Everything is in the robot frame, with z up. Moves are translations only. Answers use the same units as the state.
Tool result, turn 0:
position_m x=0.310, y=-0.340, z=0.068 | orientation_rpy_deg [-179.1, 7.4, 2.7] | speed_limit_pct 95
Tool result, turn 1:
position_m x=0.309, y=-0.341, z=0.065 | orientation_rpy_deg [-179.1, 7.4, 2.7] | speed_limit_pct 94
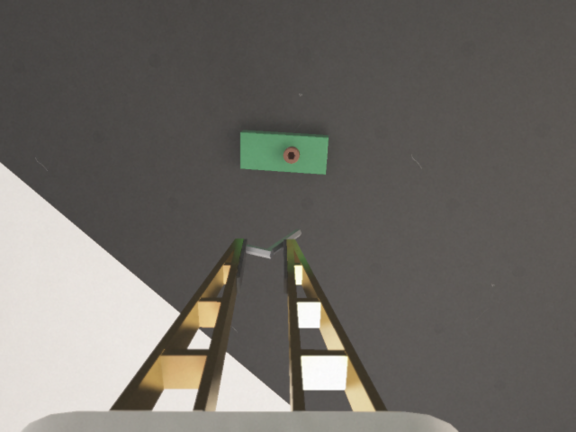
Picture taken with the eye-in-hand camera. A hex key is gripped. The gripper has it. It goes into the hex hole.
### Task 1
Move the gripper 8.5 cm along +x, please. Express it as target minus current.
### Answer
x=0.085, y=0.000, z=0.000

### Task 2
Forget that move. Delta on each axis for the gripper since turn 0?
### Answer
x=-0.001, y=-0.001, z=-0.003
